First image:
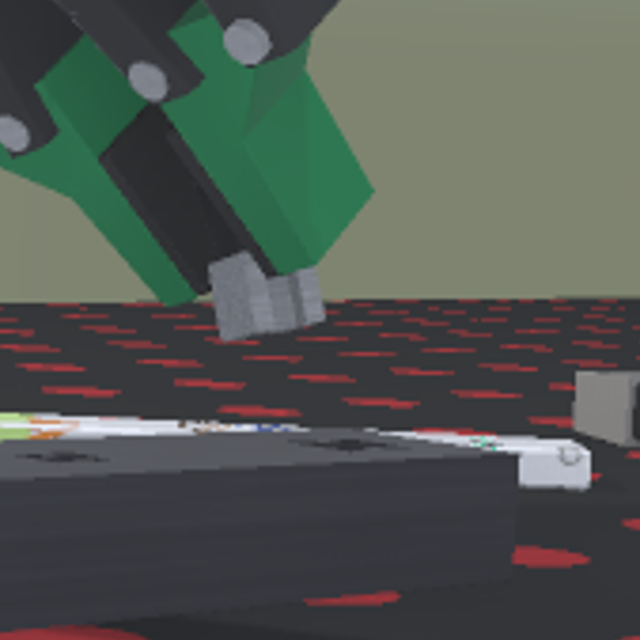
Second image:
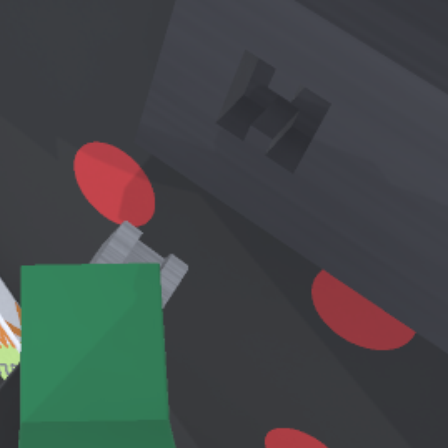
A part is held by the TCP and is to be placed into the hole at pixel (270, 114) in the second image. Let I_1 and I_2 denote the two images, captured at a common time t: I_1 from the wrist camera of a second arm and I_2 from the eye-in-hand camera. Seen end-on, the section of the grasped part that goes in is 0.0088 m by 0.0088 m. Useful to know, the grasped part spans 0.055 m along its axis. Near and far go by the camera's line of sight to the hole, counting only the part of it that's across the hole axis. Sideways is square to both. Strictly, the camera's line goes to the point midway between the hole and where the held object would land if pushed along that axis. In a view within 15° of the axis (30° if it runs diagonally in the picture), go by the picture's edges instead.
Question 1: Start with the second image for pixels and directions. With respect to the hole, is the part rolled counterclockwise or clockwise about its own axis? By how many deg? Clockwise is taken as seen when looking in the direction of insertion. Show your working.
Across its tip, its midline runs from [115, 231] to [175, 274]
Matched to the hole, that would run from [114, 235] to [177, 271]
So it's rolled about 16° clockwise
So: clockwise, 16°
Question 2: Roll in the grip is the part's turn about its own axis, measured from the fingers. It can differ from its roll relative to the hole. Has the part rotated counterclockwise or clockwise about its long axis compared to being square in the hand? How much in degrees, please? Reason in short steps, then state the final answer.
Across its tip, its midline runs from [115, 231] to [175, 274]
Square in the fingers, that would run from [114, 235] to [177, 271]
So it's rolled about 16° clockwise
So: clockwise, 16°
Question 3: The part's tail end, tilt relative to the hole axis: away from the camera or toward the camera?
away
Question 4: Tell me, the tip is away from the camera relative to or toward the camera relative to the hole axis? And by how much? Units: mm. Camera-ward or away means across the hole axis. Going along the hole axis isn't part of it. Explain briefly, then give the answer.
The second image: tip at [145, 253], hole at [270, 114]
The first image: tip at [273, 331], hole at [349, 445]
Let g be the gap along the axis, d the offset away from the second image's camera, and s the offset to the right in the second image
s ≈ 0.5 mm
In the second image it looks 19.9 mm out along the axis: 0.68 g + 0.73 d = 19.9
In the first image it looks 12.2 mm out along the axis: 1.0 g + 0.08 d - 0.05 s = 12.2
Solving: g = 10.9 mm, d = 17.2 mm
So: away, 17.2 mm
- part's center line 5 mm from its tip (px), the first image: [264, 287]
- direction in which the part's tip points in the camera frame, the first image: [0.19, 0.98, -0.02]
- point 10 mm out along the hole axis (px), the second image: [218, 168]
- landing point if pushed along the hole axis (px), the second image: [196, 198]
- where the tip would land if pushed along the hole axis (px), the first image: [268, 428]
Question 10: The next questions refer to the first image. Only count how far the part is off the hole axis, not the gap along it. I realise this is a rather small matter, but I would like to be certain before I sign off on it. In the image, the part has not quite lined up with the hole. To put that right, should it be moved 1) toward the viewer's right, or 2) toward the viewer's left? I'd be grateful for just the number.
1
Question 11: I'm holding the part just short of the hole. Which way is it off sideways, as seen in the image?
Left.
